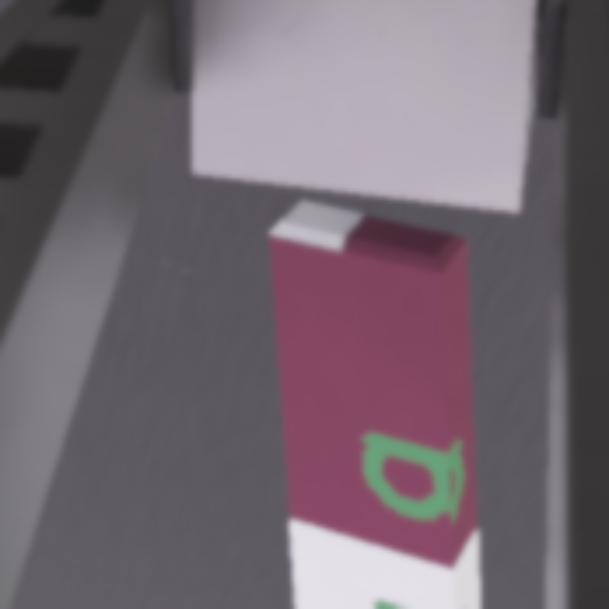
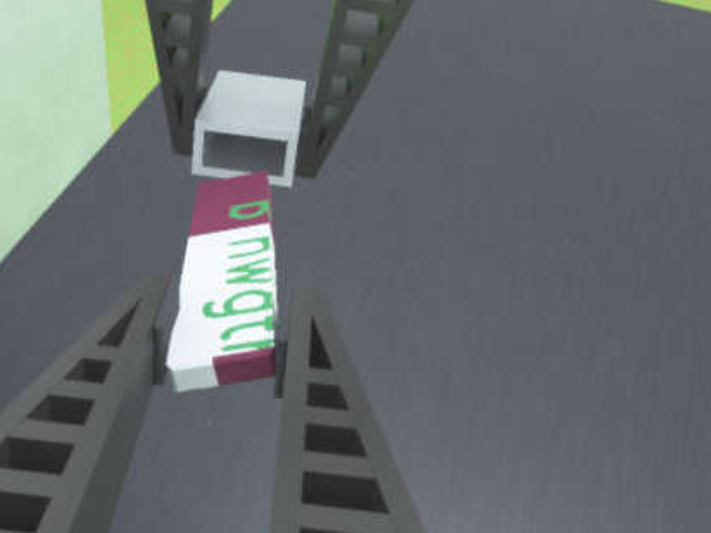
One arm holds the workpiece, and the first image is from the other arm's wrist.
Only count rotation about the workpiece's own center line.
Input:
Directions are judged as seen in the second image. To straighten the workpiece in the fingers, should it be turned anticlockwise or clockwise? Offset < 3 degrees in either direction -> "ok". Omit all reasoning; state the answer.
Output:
clockwise

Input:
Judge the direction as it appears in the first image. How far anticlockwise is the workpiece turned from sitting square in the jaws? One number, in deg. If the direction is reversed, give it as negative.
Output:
-14

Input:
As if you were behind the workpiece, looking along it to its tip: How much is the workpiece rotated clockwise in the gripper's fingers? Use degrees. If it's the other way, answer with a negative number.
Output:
-14
